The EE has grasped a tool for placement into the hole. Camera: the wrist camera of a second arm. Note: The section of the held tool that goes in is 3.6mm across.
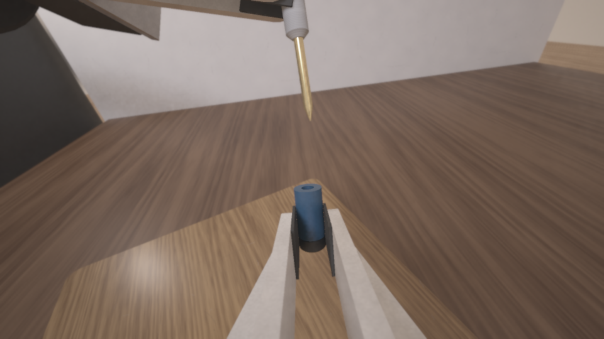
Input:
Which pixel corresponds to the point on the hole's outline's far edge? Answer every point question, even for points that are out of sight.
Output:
(307, 185)
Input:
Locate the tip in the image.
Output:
(310, 120)
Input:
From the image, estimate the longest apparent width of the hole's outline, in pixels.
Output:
13
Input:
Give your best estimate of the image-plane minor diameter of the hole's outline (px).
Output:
4
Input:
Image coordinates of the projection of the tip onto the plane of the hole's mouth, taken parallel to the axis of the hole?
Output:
(315, 189)
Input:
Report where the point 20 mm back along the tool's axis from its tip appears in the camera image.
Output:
(302, 67)
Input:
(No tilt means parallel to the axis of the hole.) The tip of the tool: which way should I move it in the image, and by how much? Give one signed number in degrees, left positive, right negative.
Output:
4°
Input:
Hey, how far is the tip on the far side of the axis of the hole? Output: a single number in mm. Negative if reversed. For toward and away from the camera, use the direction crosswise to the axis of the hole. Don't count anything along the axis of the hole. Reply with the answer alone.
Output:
-2.8
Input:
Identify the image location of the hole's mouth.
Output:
(307, 187)
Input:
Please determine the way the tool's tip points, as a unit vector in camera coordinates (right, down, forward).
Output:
[0.16, 0.98, 0.16]
